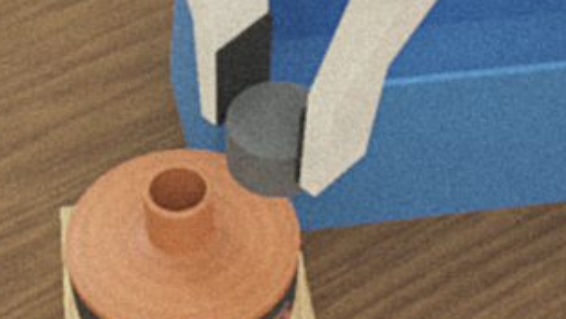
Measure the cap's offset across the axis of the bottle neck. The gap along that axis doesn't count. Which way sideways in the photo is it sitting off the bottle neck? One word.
right
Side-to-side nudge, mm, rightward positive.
-24.2 mm
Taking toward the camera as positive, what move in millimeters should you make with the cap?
-0.9 mm
